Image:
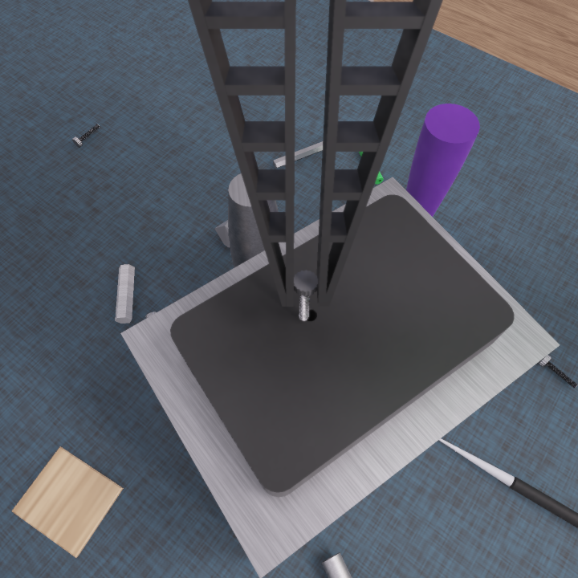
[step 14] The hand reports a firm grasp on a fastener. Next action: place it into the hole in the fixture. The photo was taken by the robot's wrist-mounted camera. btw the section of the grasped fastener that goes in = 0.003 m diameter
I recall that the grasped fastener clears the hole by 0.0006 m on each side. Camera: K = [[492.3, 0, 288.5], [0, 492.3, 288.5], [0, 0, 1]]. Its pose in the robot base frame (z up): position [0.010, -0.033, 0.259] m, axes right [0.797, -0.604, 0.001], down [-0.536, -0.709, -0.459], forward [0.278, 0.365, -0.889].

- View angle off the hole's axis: 24 deg
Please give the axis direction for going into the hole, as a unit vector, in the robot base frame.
[0.00, 0.00, -1.00]
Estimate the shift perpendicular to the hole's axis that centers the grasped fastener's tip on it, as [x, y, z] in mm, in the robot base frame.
[2.4, -0.2, 0.0]
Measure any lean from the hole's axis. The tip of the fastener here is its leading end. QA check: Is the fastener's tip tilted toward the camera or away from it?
The tip is tilted 5° toward the camera.
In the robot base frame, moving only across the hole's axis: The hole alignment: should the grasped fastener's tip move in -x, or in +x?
+x
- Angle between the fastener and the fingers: 16 deg
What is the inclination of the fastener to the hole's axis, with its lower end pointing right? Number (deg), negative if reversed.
1
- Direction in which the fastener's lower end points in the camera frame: [0.00, 0.53, 0.85]
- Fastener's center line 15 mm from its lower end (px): (305, 291)
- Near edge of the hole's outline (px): (309, 321)
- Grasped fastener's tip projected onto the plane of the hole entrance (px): (303, 318)
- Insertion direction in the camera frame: [0.00, 0.46, 0.89]
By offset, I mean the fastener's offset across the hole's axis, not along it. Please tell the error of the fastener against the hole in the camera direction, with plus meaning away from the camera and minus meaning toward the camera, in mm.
-1.4 mm
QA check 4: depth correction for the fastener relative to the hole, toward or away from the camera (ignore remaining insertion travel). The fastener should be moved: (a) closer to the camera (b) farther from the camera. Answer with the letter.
b
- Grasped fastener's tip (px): (303, 316)
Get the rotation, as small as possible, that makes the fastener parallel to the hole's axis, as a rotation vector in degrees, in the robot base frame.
[4, -3, 0]
